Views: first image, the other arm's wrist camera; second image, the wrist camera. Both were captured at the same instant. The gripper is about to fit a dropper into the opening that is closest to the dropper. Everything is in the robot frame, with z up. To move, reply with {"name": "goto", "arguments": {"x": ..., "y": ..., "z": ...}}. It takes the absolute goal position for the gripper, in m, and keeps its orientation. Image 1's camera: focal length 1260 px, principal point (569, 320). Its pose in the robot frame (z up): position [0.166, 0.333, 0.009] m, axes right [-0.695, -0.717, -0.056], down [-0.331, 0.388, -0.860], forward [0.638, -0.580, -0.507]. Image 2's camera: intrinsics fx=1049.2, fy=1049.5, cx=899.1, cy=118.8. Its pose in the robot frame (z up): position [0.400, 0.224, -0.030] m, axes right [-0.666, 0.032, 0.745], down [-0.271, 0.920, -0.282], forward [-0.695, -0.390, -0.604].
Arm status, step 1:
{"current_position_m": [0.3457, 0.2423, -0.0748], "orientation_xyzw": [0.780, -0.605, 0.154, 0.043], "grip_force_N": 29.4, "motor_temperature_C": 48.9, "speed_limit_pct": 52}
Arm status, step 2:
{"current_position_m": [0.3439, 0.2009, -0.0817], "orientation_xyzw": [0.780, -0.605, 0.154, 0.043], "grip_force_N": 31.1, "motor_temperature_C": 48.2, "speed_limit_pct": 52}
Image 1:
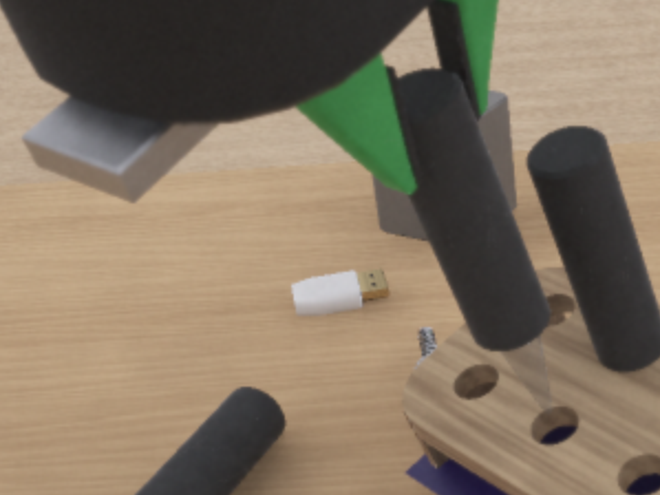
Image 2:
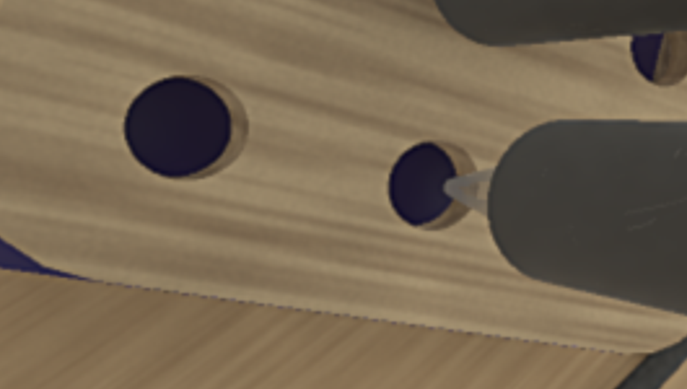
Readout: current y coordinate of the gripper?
0.2009 m
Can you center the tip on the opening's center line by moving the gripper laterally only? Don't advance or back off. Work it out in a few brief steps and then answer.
Now at [0.3439, 0.2009, -0.0817]
Move by [0.0001, 0.0000, 0.0000]
x: 0.3439 + 0.0001 = 0.3440
y: 0.2009 + 0.0000 = 0.2009
z: -0.0817 + 0.0000 = -0.0817
=> {"name": "goto", "arguments": {"x": 0.3440, "y": 0.2009, "z": -0.0817}}
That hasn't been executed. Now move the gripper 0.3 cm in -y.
{"name": "goto", "arguments": {"x": 0.3439, "y": 0.1979, "z": -0.0817}}
